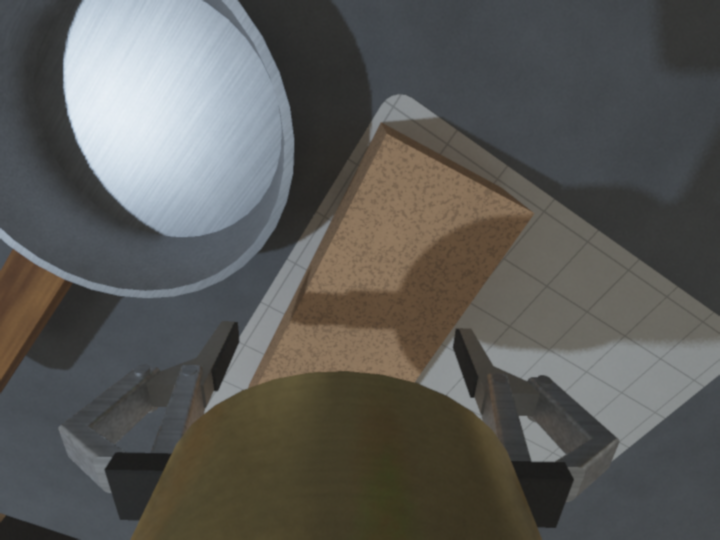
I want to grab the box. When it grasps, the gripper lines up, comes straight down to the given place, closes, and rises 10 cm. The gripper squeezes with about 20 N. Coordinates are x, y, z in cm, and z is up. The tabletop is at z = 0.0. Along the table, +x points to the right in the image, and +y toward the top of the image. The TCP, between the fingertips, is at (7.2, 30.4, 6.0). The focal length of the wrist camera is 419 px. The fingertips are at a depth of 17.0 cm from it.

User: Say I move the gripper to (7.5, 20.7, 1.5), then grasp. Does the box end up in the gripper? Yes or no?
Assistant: No

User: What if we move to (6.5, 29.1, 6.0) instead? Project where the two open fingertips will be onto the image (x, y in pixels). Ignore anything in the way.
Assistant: (227, 358) and (435, 364)

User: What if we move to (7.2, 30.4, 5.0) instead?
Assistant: (244, 318) and (449, 324)

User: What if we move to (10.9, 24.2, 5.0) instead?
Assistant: (337, 427) and (514, 431)

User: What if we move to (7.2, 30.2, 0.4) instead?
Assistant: (267, 276) and (431, 282)

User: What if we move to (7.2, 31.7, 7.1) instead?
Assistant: (226, 319) and (463, 326)

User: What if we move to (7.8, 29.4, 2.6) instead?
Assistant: (272, 310) and (450, 315)
